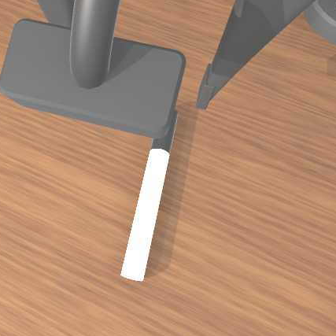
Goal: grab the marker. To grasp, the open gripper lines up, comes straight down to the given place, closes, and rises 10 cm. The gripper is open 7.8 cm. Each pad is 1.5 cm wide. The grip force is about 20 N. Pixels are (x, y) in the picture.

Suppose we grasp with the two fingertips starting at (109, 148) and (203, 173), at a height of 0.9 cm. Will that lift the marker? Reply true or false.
true
